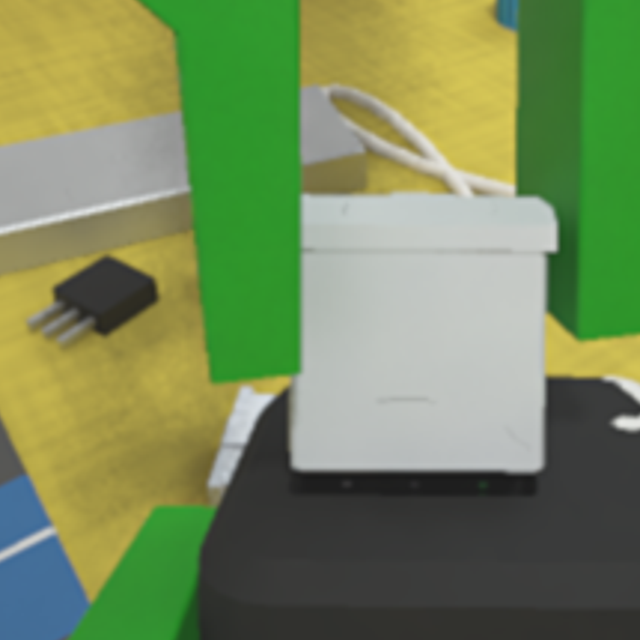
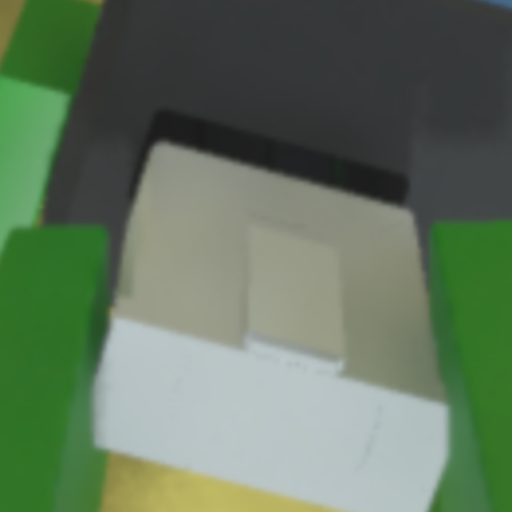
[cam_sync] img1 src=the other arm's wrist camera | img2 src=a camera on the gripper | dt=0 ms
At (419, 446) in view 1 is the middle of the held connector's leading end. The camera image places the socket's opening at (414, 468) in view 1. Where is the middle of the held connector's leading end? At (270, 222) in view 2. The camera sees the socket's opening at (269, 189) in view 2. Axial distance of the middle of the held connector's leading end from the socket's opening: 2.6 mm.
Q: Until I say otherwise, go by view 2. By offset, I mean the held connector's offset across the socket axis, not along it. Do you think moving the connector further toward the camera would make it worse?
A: No
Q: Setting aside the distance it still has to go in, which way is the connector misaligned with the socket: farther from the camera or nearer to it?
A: Farther
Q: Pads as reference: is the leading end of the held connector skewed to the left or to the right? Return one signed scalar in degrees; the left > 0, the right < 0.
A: 0
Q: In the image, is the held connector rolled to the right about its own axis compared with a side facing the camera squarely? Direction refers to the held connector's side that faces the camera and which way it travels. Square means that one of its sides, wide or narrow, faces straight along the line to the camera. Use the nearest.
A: Yes
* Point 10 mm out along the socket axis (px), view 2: (268, 270)
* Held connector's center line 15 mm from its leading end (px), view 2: (270, 358)
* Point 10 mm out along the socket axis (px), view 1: (415, 358)
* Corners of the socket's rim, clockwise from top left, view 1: (302, 442), (532, 444), (538, 497), (285, 494)
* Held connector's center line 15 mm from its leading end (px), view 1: (419, 278)
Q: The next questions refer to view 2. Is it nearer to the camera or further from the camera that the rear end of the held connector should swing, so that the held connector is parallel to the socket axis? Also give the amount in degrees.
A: 0 degrees
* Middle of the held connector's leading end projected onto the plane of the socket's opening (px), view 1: (419, 475)
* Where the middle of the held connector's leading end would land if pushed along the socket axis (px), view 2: (270, 203)
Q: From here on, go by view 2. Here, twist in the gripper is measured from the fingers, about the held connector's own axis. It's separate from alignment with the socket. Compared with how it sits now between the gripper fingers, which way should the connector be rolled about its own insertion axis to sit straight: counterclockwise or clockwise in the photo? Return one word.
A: counterclockwise
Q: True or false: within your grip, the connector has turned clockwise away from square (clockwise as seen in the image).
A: True
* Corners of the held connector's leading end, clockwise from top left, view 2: (155, 138), (415, 210), (382, 304), (125, 234)
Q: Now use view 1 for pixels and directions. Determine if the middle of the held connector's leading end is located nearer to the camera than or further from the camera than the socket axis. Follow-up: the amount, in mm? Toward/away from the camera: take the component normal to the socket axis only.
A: Nearer, 1.1 mm
